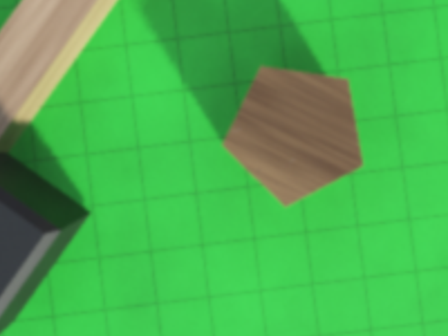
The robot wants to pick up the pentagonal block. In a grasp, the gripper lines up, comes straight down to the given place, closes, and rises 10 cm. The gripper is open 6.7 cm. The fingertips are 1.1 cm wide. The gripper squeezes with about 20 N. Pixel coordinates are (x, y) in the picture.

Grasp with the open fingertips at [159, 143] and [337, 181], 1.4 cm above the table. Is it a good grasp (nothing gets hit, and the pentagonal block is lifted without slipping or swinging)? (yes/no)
no
